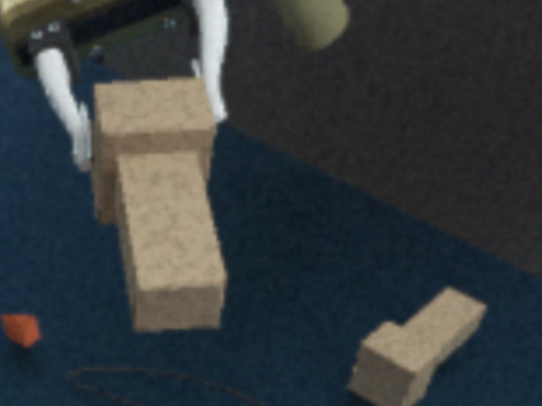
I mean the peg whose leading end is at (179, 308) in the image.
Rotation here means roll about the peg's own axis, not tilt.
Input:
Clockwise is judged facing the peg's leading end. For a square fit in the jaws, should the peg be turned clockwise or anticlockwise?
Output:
anticlockwise

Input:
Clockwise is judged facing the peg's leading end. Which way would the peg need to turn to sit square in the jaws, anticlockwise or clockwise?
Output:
anticlockwise

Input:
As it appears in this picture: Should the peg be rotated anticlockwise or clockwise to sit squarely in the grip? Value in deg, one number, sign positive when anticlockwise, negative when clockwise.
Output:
19
